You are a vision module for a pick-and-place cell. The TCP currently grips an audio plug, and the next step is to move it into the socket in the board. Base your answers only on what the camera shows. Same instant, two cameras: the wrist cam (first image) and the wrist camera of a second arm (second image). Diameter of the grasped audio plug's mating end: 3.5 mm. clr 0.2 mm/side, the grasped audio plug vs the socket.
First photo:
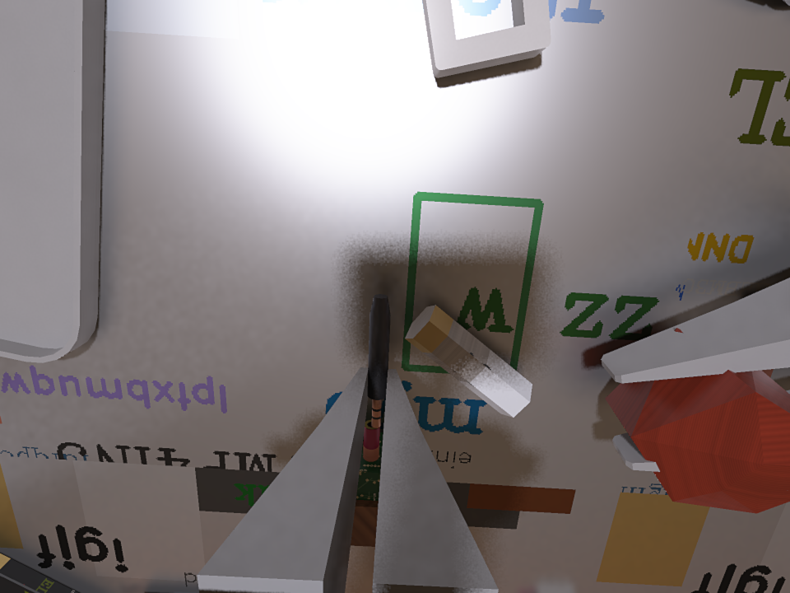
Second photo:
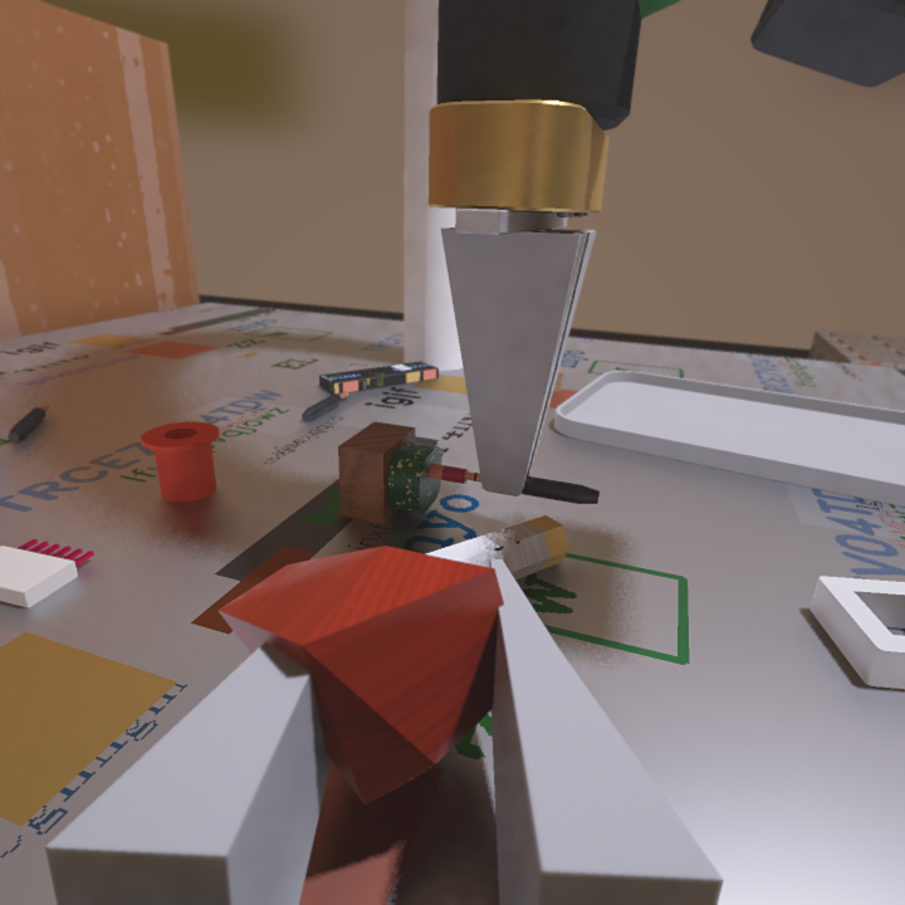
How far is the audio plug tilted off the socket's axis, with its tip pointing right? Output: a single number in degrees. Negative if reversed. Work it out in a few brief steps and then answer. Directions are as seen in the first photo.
Tip at (375, 426)
50 mm back along its center line: (380, 305)
If it were straight, that would be at (380, 305)
The difference has a component of 0.0 px right
At about 2.82 px/mm, that's 0.0 / 2.82 = 0.0 mm
Its rear end leans asin(0.0 / 50) = 0° that way
Final answer: 0
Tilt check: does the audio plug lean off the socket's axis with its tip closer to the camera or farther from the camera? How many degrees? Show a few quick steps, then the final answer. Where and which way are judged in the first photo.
If it were straight, the audio plug would be seen about 55° from end-on
It's seen about 55° from end-on
Its rear end leans 55 - 55 = 0°
Final answer: 0°
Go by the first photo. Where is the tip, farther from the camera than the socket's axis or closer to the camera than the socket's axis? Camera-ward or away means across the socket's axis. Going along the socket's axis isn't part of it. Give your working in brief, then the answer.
The first photo: tip at (375, 426), socket at (372, 424)
The second photo: tip at (465, 475), socket at (465, 476)
Let g be the gap along the axis, d the offset away from the first photo's camera, and s the offset to the right in the first photo
s ≈ 1.6 mm
In the first photo it looks -0.6 mm out along the axis: 0.82 g + 0.57 d = -0.6
In the second photo it looks -0.5 mm across the axis (down is positive): 0.89 d + 0.46 s = -0.5
Solving: g = 0.2 mm, d = -1.4 mm
Final answer: closer
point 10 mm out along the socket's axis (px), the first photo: (372, 402)
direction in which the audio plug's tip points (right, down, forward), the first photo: [-0.05, 0.95, 0.30]
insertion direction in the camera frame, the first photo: [-0.05, 0.95, 0.30]
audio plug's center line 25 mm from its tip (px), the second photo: (525, 485)
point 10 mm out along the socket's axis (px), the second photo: (489, 480)
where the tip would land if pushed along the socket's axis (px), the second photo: (464, 475)
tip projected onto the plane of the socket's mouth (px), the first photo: (375, 426)
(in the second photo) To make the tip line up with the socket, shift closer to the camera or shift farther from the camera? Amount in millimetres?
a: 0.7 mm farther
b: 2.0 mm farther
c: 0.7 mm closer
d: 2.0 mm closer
b
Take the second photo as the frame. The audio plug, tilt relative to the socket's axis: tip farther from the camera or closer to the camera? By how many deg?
0°
